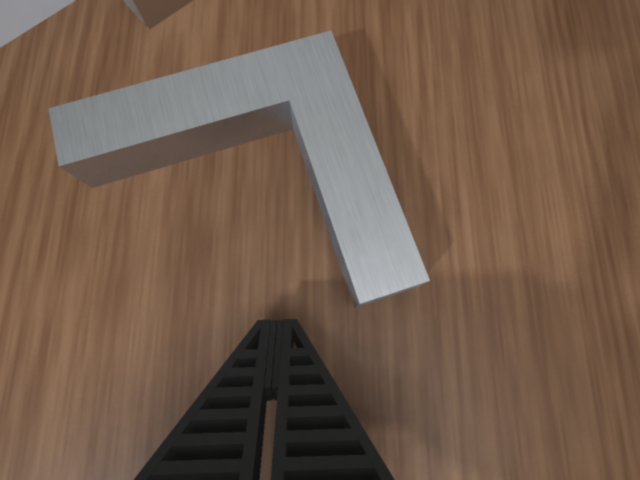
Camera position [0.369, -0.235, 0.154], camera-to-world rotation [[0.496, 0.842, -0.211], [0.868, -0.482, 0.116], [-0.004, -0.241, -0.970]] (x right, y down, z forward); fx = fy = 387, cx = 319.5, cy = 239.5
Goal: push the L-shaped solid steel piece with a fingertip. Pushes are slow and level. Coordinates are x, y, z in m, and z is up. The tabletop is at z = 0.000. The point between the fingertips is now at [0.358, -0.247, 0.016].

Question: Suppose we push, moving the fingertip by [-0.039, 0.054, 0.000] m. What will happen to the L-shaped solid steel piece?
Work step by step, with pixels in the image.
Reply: The push goes from [278, 326] to [352, 165].
In the image, it goes mostly up.
The center of mass is at [267, 144]. Projected to the push's height, it's at [265, 139].
The push's line passes right of the center of mass.
Pushing up, right of the center of mass, turns it counterclockwise.
Answer: It slides, and turns counterclockwise by about 20° (seen from above).
